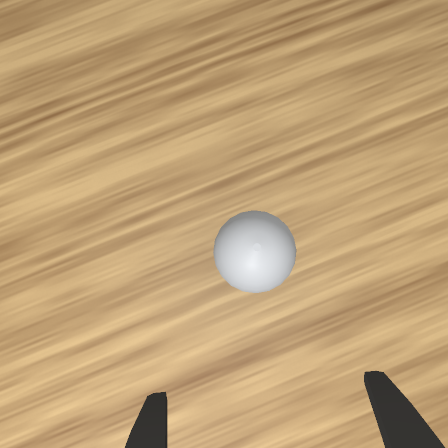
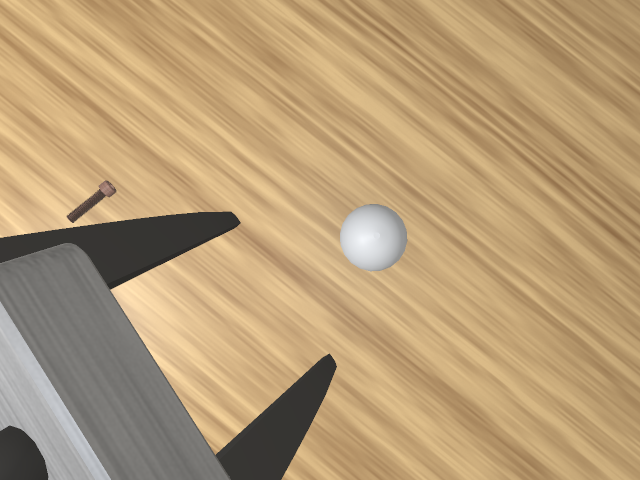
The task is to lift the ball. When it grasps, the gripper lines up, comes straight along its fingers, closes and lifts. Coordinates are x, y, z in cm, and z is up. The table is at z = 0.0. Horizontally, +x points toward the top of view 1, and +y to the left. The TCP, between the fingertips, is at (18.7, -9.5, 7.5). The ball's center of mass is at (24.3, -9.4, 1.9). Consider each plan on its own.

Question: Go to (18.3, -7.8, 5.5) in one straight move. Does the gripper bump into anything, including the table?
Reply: No

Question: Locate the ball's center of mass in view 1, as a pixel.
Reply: (254, 251)

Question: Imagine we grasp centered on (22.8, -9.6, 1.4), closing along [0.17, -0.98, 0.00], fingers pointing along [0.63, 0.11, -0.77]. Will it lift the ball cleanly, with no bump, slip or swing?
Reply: No.

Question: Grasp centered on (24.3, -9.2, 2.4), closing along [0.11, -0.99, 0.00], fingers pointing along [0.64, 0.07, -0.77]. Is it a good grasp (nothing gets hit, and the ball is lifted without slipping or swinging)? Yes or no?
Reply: Yes

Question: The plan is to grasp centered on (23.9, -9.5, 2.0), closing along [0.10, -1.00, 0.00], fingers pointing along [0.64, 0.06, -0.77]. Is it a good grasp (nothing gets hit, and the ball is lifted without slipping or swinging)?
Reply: Yes.
